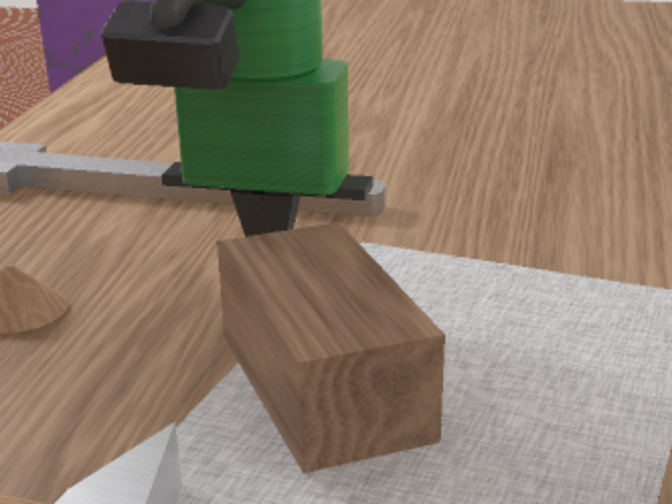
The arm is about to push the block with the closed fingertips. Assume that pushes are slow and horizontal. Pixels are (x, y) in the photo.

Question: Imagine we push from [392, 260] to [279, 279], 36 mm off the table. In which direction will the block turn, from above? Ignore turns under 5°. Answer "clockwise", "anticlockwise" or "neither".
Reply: anticlockwise
